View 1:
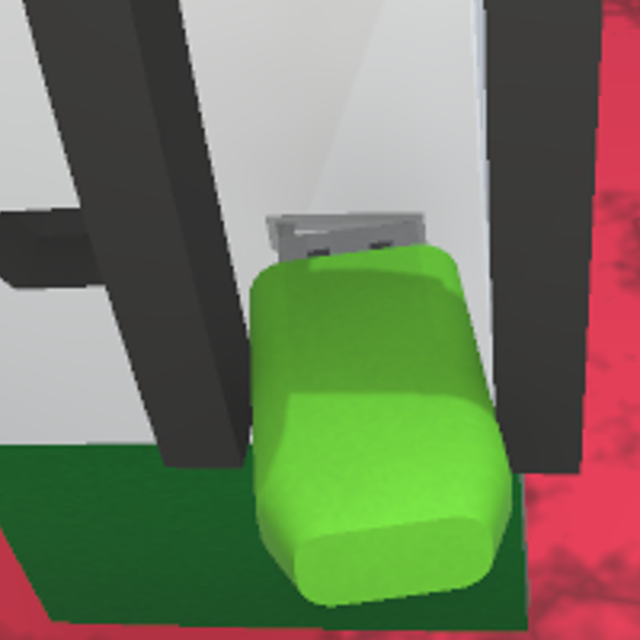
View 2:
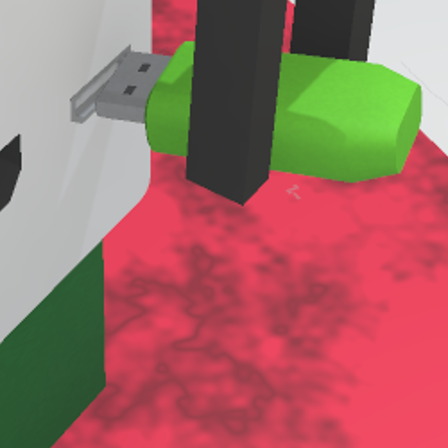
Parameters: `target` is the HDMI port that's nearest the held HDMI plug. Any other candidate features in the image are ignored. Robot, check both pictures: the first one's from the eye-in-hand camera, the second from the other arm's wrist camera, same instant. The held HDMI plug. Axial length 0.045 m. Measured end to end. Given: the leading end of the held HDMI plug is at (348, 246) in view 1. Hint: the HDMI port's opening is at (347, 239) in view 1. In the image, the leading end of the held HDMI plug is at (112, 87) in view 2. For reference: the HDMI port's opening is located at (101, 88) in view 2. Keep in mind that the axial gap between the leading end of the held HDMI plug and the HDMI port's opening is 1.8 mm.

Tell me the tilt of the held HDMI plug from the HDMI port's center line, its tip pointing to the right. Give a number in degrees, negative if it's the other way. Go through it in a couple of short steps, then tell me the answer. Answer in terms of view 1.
Tip at (348, 246)
30 mm back along its center line: (374, 433)
If it were straight, that would be at (305, 472)
The difference has a component of 59.9 px to the right
At about 11.76 px/mm, that's 59.9 / 11.76 = 5.1 mm
Its back end leans asin(5.1 / 30) = 10° that way, so its tip points to the left
Final answer: -10

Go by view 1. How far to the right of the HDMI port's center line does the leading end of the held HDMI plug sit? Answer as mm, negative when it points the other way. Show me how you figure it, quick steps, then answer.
Tip at (348, 246), HDMI port at (347, 239)
Gap along the axis ≈ 1.8 mm
Pushed straight in, it lands at (351, 234)
Its miss has a component of 2.6 px to the right
Scale that way ≈ 9.67 px/mm
Offset = 2.6 / 9.67 = 0.3 mm
Final answer: 0.3

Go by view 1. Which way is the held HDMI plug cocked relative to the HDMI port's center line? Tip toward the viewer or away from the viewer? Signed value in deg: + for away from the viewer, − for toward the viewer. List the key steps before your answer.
Tip at (348, 246)
30 mm back along its center line: (374, 433)
If it were straight, that would be at (305, 472)
The difference has a component of 42.2 px toward the viewer
At about 7.61 px/mm, that's 42.2 / 7.61 = 5.5 mm
Its back end leans asin(5.5 / 30) = 11° that way, so its tip points away from the viewer
Final answer: 11

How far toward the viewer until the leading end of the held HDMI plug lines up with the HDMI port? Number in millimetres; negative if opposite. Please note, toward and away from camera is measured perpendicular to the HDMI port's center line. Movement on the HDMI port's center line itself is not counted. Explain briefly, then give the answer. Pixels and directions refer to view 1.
View 1: tip at (348, 246), HDMI port at (347, 239)
View 2: tip at (112, 87), HDMI port at (101, 88)
Let g be the gap along the axis, d the offset away from view 1's camera, and s the offset to the right in view 1
s ≈ 0.3 mm
In view 1 it looks 0.6 mm out along the axis: 0.65 g + 0.76 d = 0.6
In view 2 it looks -0.8 mm across the axis (down is positive): 0.87 d - 0.49 s = -0.8
Solving: g = 1.8 mm, d = -0.8 mm
Final answer: -0.8
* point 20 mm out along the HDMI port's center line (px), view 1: (319, 378)
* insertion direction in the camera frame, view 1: [0.00, -0.78, 0.62]
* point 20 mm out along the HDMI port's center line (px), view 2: (213, 135)
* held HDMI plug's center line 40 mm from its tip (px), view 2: (372, 123)
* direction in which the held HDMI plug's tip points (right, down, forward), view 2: [-0.87, -0.09, 0.48]
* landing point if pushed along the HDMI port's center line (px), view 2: (103, 83)

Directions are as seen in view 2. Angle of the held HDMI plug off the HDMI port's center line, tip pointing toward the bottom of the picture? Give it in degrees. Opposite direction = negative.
14

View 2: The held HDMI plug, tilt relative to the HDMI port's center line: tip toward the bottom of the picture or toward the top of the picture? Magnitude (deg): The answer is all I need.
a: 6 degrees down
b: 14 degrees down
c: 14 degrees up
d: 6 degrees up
b
